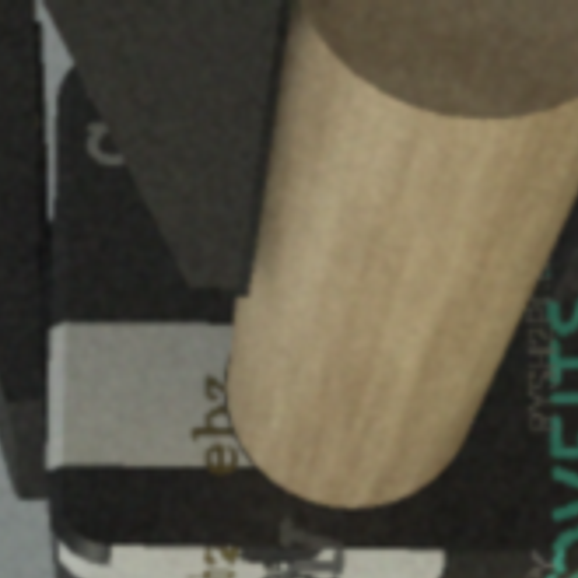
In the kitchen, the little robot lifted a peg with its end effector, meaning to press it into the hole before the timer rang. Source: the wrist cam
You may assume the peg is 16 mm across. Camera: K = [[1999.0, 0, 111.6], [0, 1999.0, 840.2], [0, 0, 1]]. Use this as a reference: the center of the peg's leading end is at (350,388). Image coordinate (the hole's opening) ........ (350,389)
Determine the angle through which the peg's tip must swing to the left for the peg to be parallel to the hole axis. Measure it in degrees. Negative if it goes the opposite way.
0
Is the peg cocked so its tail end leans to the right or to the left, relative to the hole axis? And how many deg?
0°
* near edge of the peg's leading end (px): (317,502)
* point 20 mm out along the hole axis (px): (391,246)
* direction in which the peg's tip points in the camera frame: [0.00, 0.17, 0.99]
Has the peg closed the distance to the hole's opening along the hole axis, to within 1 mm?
yes
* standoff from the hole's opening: 0.2 mm
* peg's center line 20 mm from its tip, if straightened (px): (391,245)
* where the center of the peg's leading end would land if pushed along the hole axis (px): (350,389)
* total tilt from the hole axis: 0°
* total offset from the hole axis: 0.0 mm
